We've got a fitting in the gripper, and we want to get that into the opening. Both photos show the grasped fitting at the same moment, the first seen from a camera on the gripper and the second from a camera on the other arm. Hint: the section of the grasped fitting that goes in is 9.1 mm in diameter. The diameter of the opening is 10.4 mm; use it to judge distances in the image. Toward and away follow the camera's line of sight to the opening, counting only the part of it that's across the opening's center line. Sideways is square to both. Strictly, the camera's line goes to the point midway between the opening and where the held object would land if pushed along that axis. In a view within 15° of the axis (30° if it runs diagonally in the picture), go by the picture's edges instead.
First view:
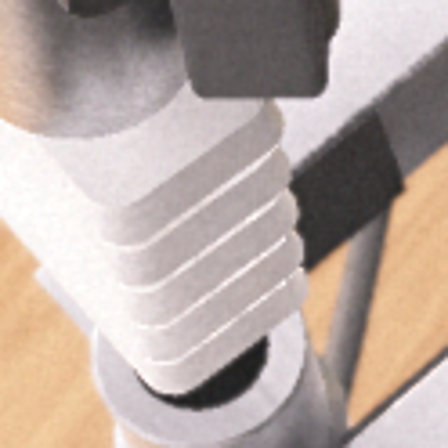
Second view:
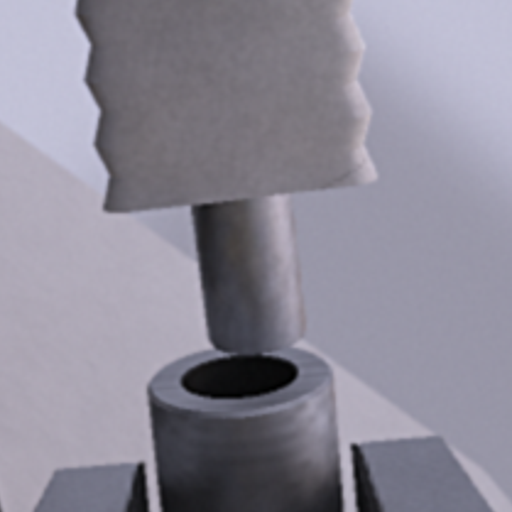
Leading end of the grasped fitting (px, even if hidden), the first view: (167, 318)
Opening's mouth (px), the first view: (200, 346)
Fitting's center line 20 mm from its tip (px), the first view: (129, 196)
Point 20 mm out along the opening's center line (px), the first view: (154, 230)
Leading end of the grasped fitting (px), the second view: (257, 335)
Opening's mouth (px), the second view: (239, 375)
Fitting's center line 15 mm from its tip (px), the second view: (238, 179)
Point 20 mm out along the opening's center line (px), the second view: (219, 163)
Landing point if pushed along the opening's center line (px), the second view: (260, 370)
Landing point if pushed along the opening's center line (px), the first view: (174, 336)

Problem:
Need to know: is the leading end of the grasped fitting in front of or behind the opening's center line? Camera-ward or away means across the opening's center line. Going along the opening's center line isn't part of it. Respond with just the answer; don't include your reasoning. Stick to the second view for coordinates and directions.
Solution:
Behind

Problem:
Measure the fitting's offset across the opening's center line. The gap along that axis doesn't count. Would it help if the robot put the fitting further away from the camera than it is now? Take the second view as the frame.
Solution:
No

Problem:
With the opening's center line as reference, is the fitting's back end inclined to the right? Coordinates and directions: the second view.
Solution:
No

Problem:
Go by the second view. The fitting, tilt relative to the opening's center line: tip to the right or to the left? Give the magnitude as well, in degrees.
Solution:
2° right

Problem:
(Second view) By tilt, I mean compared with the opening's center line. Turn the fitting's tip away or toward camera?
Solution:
toward

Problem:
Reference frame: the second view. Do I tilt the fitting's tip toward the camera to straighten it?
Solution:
Yes.

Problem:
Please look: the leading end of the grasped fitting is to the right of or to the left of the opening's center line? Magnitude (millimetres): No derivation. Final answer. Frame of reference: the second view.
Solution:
2 mm right

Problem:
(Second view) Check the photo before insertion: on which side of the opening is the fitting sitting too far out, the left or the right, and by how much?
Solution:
The right, 2 mm
